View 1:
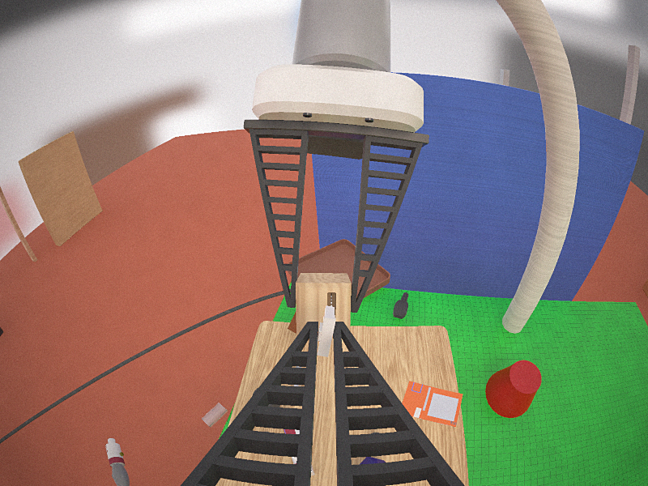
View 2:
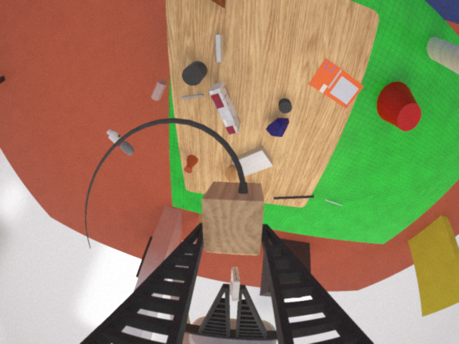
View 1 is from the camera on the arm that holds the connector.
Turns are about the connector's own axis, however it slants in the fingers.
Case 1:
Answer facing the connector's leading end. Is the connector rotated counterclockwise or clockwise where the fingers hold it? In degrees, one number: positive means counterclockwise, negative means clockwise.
9.9

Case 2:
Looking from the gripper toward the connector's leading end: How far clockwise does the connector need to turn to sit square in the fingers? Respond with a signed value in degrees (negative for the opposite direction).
-9.9

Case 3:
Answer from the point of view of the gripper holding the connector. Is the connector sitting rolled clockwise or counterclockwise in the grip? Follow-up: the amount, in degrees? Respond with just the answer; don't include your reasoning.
Clockwise, 9.9°
